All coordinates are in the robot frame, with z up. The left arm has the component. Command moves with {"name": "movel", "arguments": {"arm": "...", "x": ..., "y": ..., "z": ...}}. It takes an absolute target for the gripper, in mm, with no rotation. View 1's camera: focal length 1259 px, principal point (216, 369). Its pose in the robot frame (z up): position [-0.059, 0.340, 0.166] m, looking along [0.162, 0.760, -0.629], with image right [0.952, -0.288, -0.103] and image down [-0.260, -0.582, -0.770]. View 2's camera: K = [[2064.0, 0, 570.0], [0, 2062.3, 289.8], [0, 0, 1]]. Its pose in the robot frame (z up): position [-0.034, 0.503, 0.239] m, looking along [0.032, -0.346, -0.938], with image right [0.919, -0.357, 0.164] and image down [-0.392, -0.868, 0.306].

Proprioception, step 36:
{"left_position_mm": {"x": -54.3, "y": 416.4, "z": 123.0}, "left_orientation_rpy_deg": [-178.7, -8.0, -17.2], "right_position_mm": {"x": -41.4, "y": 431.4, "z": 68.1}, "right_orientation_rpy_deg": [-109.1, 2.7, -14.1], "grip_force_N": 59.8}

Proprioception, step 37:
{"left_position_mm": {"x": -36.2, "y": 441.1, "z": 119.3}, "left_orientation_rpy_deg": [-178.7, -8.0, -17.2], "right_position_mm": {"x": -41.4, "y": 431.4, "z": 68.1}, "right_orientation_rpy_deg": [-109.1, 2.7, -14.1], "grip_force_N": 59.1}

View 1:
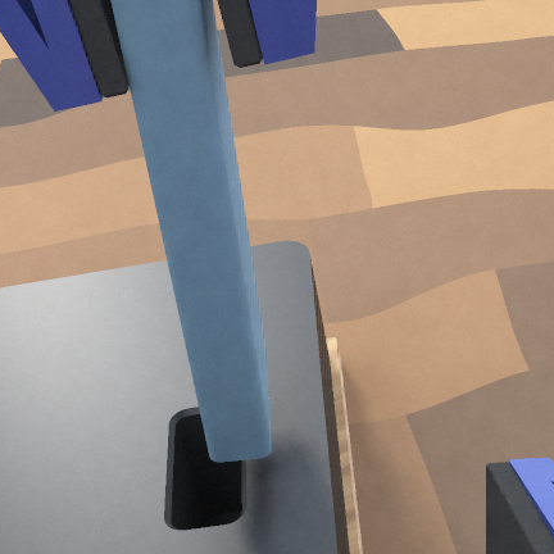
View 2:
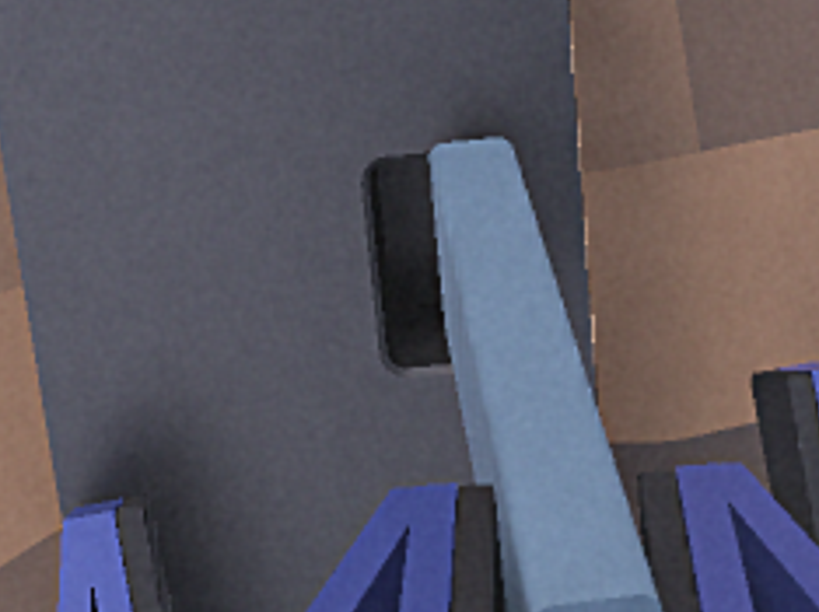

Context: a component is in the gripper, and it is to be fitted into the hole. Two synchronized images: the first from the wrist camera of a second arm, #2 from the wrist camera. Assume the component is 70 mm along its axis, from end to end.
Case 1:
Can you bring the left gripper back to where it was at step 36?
{"name": "movel", "arguments": {"arm": "left", "x": -54.3, "y": 416.4, "z": 123.0}}
